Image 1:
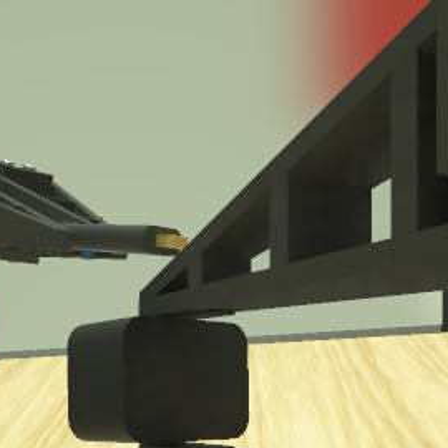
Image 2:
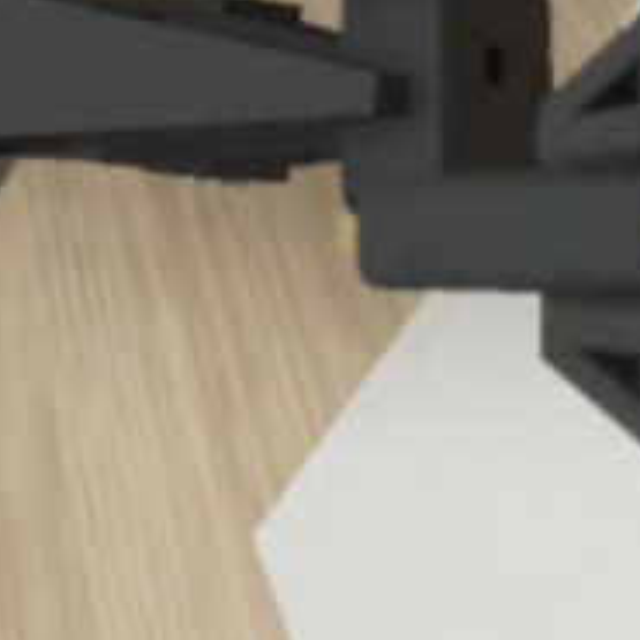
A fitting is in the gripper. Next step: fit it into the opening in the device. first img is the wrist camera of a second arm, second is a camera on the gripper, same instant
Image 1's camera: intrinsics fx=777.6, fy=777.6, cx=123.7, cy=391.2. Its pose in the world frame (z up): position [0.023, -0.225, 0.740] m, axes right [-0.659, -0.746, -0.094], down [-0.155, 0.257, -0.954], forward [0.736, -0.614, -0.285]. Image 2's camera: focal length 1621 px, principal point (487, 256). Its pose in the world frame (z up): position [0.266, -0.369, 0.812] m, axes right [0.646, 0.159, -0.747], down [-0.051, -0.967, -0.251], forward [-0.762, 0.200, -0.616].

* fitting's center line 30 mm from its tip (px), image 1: (93, 237)
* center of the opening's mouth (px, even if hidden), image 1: (115, 375)
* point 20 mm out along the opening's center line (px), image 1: (53, 379)
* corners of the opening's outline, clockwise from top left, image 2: (487, 45), (502, 47), (502, 83), (487, 81)
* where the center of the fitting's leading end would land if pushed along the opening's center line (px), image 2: (327, 235)

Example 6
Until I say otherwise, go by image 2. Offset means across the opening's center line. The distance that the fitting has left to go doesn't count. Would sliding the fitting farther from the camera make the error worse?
No

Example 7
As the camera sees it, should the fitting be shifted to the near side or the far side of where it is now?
the far side
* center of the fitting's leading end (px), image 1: (180, 242)
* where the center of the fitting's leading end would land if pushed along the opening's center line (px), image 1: (191, 239)

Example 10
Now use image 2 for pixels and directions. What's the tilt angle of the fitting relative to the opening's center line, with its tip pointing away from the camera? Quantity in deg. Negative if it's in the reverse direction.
+12

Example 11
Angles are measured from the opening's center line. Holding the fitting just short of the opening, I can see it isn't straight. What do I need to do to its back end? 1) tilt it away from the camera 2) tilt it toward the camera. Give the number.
1
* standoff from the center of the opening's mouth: 3 mm
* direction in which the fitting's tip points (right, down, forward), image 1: [0.62, 0.18, -0.77]

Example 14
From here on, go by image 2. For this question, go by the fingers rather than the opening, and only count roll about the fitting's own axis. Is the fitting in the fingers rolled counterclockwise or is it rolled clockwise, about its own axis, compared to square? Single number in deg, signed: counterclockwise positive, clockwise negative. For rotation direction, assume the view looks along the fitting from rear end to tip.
0

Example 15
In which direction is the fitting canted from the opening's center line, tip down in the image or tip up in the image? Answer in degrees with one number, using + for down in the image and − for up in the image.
+1
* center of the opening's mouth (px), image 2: (495, 64)
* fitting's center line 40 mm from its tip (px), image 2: (629, 230)
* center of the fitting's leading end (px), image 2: (348, 235)

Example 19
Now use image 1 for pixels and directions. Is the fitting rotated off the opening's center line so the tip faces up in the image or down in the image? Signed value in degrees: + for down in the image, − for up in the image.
+12
